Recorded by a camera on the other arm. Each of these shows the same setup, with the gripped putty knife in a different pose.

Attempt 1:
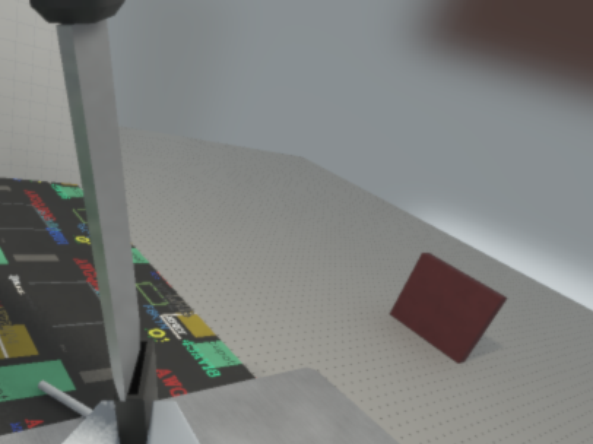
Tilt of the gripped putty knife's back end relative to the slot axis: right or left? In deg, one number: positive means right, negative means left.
-1.2

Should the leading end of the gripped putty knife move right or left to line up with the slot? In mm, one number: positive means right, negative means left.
1.4

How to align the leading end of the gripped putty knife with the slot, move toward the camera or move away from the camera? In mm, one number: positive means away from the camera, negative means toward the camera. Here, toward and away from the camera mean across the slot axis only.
4.0

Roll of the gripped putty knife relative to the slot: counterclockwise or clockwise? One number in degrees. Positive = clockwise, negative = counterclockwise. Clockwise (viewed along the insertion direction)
3.6
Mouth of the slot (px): (135, 365)

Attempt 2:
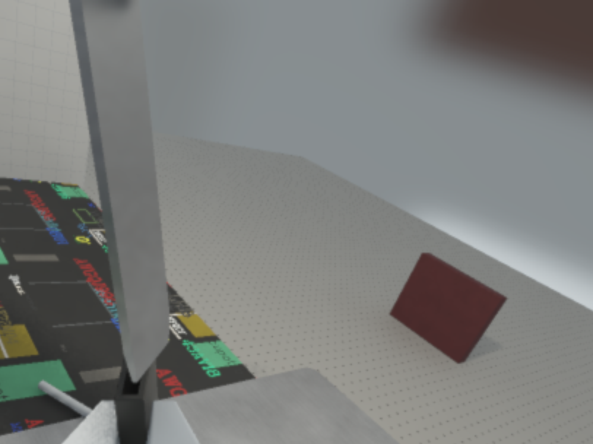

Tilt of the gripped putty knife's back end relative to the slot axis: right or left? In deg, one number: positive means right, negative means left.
-2.4

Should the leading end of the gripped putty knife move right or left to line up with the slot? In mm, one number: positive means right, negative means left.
-4.2

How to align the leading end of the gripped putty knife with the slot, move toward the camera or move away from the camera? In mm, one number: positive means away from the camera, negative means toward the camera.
4.2

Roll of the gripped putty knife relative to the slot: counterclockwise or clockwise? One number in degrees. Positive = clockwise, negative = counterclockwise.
18.1
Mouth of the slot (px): (135, 365)

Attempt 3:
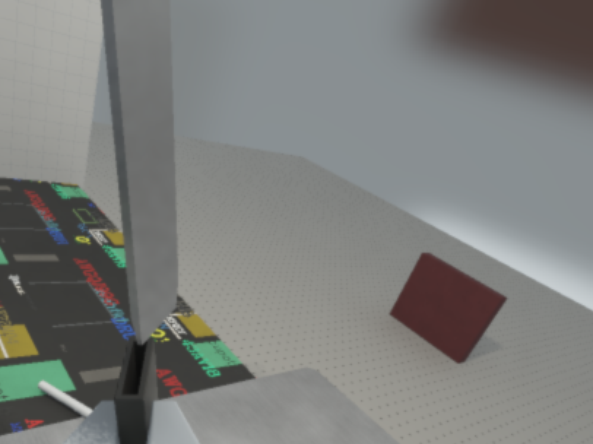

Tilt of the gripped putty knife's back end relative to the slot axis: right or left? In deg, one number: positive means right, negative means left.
0.0

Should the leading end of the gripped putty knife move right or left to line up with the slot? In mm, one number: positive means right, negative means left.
-6.6

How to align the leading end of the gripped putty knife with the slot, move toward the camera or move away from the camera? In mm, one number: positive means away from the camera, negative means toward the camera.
-5.3

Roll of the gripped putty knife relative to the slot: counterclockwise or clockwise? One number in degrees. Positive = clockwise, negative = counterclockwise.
21.8
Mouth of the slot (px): (135, 365)

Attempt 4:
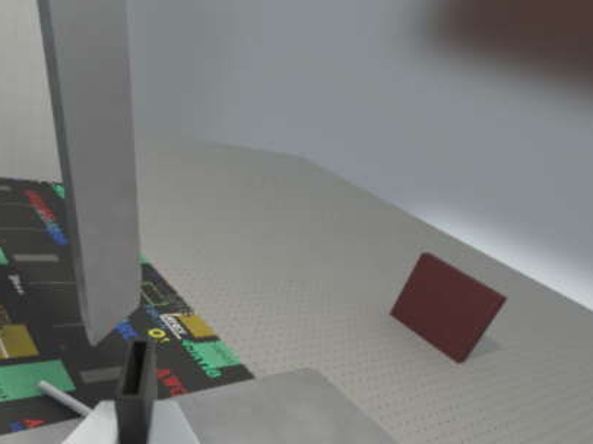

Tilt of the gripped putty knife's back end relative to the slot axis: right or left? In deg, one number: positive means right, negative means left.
1.1

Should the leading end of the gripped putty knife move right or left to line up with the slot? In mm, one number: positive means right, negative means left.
3.6

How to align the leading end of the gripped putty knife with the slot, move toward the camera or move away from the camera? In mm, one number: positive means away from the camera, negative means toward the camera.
2.6

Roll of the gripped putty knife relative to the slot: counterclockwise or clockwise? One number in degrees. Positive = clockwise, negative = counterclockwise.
23.2
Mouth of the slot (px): (135, 365)

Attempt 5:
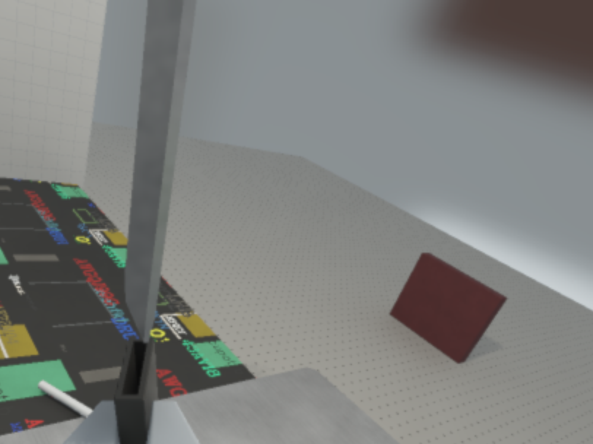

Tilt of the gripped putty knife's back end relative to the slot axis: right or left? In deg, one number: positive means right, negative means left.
9.2

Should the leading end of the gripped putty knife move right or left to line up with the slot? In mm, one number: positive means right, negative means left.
-1.3

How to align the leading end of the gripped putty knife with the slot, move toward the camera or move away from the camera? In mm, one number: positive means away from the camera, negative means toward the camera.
-7.8

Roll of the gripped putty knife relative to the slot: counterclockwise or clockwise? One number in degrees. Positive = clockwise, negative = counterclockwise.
-20.7
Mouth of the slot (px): (135, 365)

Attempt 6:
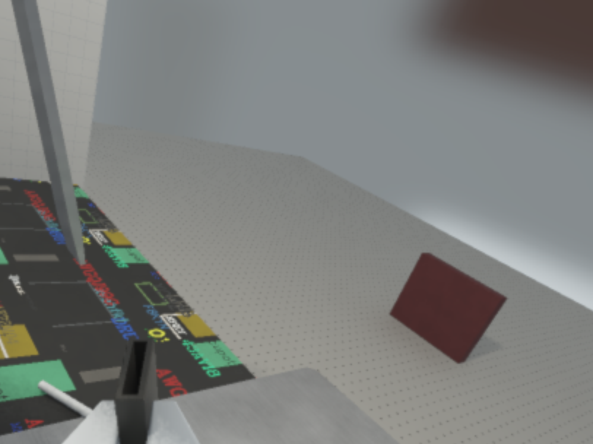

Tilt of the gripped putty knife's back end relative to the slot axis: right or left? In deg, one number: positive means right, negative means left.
-3.1

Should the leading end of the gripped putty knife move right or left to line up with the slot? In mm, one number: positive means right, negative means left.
11.2

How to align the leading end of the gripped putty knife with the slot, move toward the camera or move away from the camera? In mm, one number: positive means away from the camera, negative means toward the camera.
-12.2

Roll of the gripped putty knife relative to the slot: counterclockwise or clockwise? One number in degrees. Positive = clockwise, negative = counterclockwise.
-23.3
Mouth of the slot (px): (135, 365)

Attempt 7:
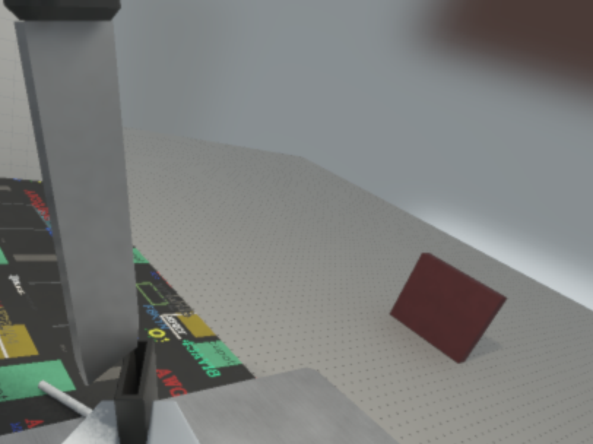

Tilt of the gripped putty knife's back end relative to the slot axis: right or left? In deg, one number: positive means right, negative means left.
0.0

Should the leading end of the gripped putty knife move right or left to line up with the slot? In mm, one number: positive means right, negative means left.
5.8

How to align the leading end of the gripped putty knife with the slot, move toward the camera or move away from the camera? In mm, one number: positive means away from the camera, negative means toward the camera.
-1.6

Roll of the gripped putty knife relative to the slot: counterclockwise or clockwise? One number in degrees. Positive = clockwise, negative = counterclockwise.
30.2
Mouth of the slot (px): (135, 365)

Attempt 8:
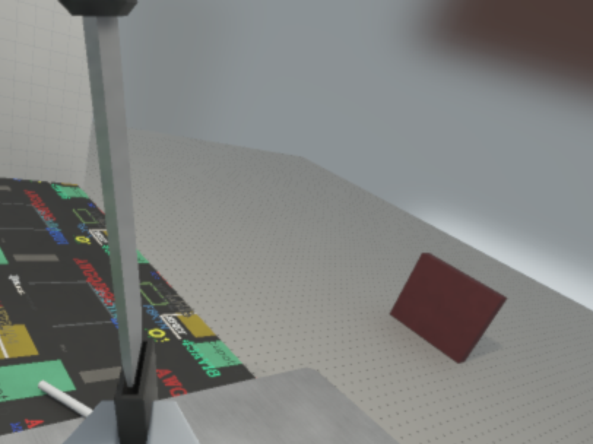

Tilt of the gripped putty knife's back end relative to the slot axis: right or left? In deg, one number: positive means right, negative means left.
0.0

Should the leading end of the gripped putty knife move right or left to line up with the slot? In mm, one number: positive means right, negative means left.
0.0

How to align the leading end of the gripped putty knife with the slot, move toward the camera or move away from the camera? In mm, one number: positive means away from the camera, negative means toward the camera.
0.0

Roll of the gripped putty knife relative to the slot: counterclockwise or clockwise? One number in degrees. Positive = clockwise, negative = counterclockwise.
0.0
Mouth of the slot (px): (135, 365)
